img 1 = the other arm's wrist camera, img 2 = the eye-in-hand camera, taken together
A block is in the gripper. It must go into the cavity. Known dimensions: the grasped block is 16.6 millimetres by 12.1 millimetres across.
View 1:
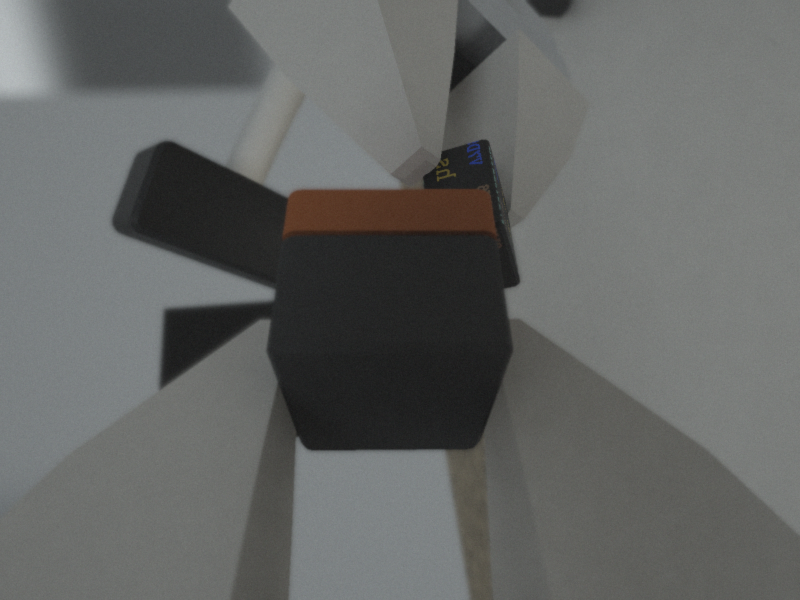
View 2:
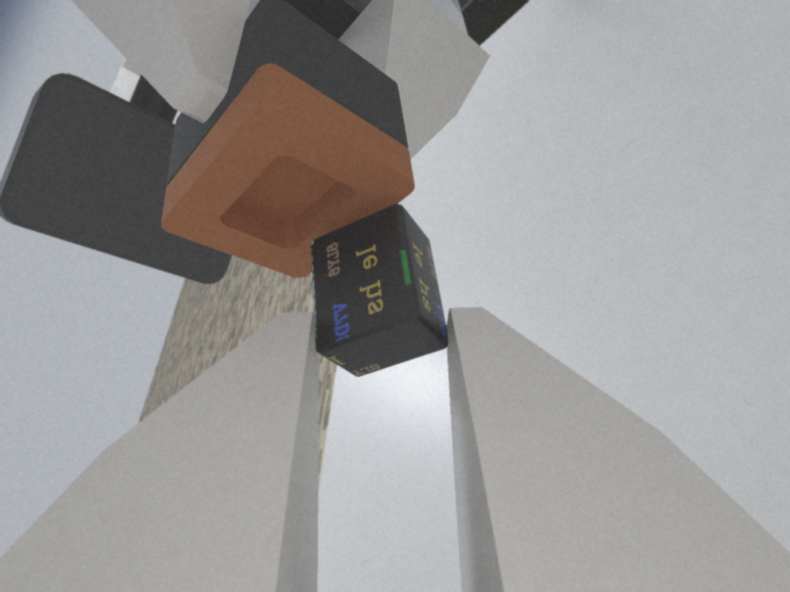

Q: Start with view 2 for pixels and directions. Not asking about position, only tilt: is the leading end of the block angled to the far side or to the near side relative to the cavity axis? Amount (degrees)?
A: 1° to the far side

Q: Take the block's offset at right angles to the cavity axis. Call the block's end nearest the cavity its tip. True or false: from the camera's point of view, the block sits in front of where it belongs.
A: False

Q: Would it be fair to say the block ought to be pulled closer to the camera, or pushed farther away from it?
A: pulled

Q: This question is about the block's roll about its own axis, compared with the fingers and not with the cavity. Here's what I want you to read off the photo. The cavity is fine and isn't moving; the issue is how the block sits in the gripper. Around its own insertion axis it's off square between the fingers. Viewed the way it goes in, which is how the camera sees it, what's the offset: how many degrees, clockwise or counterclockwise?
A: 27 degrees counterclockwise

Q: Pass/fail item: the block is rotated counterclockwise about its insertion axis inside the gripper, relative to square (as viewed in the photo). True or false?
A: True

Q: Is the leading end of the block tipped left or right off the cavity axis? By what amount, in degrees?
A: 1° left

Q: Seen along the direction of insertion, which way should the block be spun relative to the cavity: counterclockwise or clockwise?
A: It should be spun counterclockwise.

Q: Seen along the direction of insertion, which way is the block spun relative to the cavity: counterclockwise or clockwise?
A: It's spun clockwise.

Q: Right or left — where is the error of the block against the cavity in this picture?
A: Right

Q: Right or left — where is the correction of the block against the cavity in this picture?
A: Left

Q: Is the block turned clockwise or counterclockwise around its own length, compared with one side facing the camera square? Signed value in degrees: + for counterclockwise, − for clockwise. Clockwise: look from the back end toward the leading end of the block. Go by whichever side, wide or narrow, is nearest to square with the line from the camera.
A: 25
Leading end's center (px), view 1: [476, 266]
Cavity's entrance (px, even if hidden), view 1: [390, 264]
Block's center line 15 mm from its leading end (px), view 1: [467, 201]
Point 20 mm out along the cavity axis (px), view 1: [389, 174]
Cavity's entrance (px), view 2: [287, 207]
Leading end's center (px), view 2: [370, 239]
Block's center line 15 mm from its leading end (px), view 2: [380, 317]
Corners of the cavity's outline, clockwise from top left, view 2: [281, 150], [360, 192], [291, 251], [215, 221]
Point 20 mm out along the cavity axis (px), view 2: [288, 320]
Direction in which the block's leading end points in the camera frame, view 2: [-0.12, -0.84, 0.53]
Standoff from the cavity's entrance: 2 mm
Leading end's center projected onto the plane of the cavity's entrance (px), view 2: [369, 228]
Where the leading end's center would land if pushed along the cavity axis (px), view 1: [477, 277]

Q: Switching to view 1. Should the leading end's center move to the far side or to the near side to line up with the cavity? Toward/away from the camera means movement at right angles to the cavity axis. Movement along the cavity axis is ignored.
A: Near side
